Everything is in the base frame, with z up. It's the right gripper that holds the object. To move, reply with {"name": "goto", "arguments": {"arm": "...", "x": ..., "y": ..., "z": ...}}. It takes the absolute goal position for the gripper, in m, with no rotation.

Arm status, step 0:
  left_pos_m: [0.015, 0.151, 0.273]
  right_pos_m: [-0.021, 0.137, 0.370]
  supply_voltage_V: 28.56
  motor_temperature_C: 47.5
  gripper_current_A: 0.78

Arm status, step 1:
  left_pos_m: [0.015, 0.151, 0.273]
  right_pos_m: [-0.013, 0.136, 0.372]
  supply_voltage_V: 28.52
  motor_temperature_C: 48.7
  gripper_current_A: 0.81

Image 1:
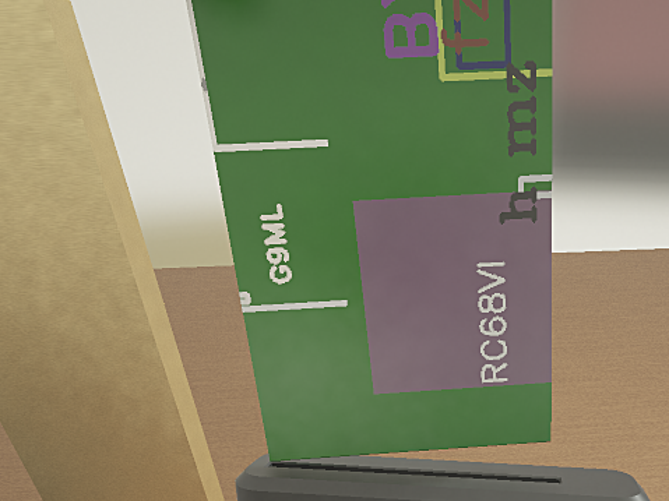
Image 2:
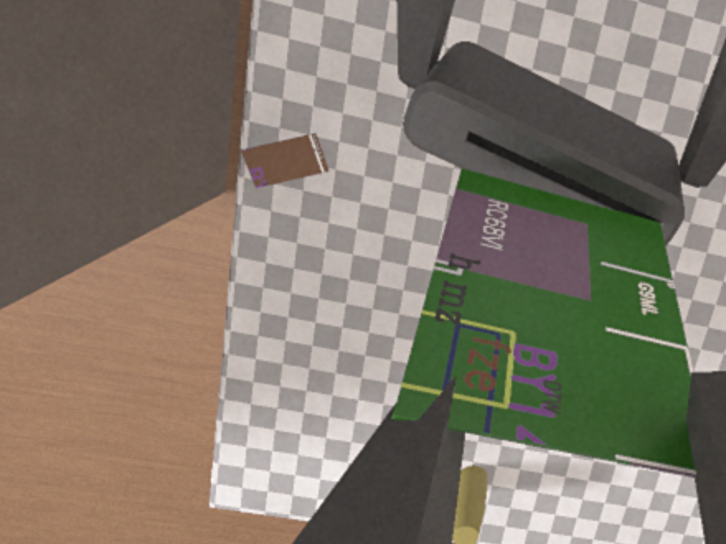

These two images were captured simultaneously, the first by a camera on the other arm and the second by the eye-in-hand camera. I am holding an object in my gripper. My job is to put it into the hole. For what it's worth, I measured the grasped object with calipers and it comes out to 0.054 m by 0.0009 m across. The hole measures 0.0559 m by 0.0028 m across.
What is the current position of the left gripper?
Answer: [0.015, 0.151, 0.273]
